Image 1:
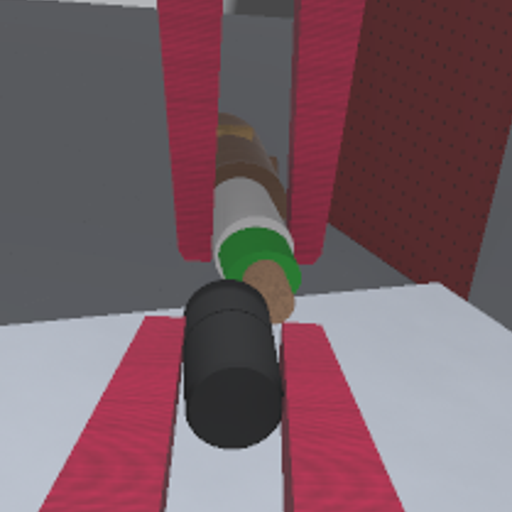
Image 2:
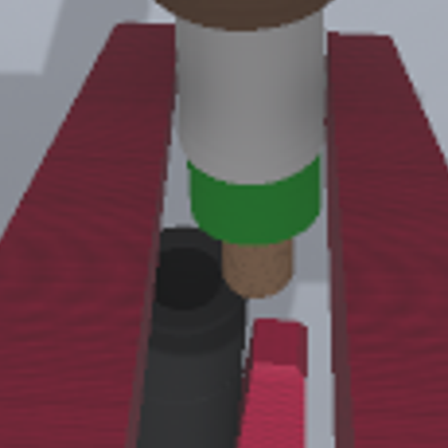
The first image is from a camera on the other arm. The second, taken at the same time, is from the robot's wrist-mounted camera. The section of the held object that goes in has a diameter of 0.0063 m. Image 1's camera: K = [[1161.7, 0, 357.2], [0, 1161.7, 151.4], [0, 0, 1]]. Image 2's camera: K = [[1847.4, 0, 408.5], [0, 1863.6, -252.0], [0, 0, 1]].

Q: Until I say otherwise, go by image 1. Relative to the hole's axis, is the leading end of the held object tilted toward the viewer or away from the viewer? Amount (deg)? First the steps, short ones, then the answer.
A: Leading end at (273, 305)
50 mm back along its center line: (229, 183)
If it were straight, that would be at (250, 185)
The difference has a component of 5.2 px toward the viewer
At about 5.25 px/mm, that's 5.2 / 5.25 = 1.0 mm
Its tail end leans asin(1.0 / 50) = 1° that way, so its leading end points away from the viewer
=> away, 1°
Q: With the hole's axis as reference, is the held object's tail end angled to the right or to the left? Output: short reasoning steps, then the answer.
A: Leading end at (273, 305)
50 mm back along its center line: (229, 183)
If it were straight, that would be at (250, 185)
The difference has a component of 20.8 px to the left
At about 5.61 px/mm, that's 20.8 / 5.61 = 3.7 mm
Its tail end leans asin(3.7 / 50) = 4° that way, so its leading end points to the right
=> left
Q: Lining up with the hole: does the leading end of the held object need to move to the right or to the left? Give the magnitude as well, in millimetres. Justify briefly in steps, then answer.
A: Leading end at (273, 305), hole at (226, 317)
Gap along the axis ≈ 2.3 mm
Pushed straight in, it lands at (274, 312)
Its miss has a component of 48.7 px to the right
Scale that way ≈ 7.35 px/mm
Offset = 48.7 / 7.35 = 6.6 mm
=> left, 6.6 mm
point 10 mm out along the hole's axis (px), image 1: (223, 287)
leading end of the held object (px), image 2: (258, 270)
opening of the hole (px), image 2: (183, 276)
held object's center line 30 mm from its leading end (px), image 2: (249, 21)
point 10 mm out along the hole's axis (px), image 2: (186, 200)
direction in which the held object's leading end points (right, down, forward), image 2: [-0.02, 0.81, 0.59]
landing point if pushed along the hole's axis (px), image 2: (257, 287)
